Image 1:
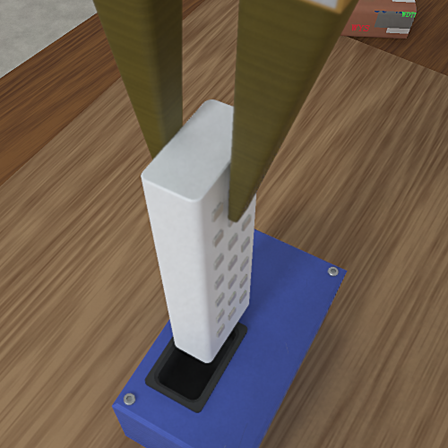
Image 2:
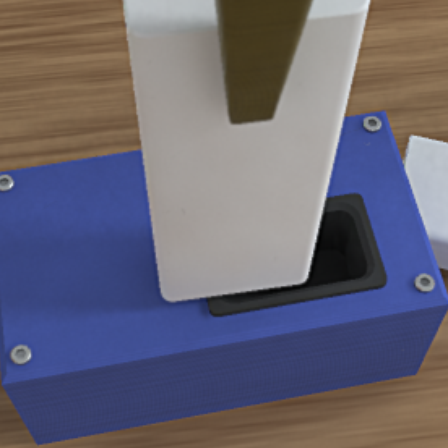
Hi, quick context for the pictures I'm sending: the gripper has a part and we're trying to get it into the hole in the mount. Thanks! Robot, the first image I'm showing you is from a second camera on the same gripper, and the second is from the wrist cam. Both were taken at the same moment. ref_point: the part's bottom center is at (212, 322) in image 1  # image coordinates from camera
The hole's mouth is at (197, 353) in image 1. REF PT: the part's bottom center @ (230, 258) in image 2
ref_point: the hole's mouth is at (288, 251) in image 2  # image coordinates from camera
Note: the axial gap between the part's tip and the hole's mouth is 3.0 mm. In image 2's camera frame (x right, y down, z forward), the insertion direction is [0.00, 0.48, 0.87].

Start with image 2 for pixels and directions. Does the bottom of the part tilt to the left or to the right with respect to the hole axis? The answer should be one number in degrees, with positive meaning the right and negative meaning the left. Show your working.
Bottom at (230, 258)
50 mm back along its center line: (234, 153)
If it were straight, that would be at (231, 141)
The difference has a component of 4.1 px to the right
At about 5.11 px/mm, that's 4.1 / 5.11 = 0.8 mm
Its rear end leans asin(0.8 / 50) = 1° that way, so its bottom points to the left
Answer: -1
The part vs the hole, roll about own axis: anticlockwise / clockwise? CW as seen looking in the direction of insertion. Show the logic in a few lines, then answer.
Across its bottom, its midline runs from (159, 268) to (300, 249)
Matched to the hole, that would run from (159, 271) to (300, 246)
So it's rolled about 2° clockwise
Answer: clockwise
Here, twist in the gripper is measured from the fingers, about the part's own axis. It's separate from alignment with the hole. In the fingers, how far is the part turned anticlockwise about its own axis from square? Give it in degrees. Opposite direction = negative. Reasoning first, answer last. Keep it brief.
Across its bottom, its midline runs from (159, 268) to (300, 249)
Square in the fingers, that would run from (159, 268) to (300, 249)
So it's rolled about 0°
Answer: 0
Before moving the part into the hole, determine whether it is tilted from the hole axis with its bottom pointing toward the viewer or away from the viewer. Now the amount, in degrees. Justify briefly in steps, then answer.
If it were straight, the part would be seen about 28° from end-on
It's seen about 24° from end-on
Its rear end leans 28 - 24 = 4° toward the viewer, so its bottom points away from the viewer
Answer: 4° away
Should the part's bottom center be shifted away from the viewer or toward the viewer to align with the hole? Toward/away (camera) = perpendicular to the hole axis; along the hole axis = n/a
away
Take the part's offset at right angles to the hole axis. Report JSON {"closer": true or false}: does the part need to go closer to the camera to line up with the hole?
{"closer": false}
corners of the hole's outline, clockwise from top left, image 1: (198, 309), (238, 330), (196, 402), (154, 378)
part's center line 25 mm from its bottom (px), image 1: (211, 293)
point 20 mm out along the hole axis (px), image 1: (197, 334)
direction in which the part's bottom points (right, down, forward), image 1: [0.05, 0.51, 0.86]
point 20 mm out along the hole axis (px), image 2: (293, 210)
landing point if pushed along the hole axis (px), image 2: (230, 264)
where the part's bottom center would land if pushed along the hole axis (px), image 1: (212, 325)
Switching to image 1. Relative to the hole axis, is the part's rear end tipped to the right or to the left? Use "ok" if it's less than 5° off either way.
ok
